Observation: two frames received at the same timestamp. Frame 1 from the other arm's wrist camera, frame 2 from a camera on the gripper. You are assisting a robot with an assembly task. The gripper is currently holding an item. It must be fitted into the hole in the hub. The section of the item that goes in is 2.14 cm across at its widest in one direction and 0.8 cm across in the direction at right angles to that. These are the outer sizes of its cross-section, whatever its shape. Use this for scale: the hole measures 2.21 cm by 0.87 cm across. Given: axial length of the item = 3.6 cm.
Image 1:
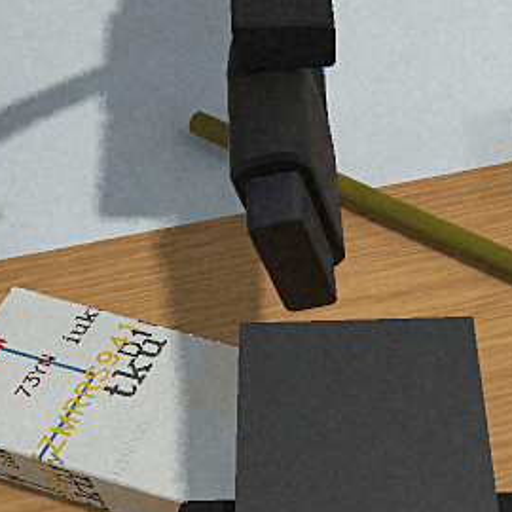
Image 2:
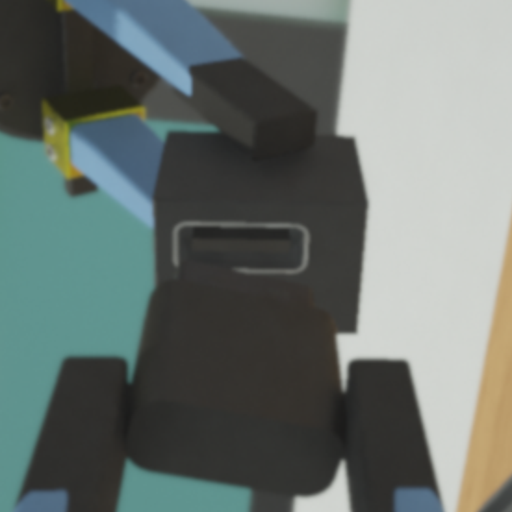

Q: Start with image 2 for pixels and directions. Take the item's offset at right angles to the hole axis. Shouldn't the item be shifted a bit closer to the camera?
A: No
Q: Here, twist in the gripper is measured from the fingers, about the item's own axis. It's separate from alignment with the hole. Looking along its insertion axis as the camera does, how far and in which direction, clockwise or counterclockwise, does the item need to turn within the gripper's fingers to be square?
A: It needs to turn 13° counterclockwise in the fingers.
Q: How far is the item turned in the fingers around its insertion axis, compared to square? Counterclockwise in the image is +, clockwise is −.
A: -13°
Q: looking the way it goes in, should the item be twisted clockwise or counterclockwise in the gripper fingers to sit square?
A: counterclockwise
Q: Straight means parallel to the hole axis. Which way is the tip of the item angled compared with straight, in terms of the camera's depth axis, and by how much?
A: Away from the camera, 3°
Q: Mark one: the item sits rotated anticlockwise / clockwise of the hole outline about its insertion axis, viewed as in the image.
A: clockwise
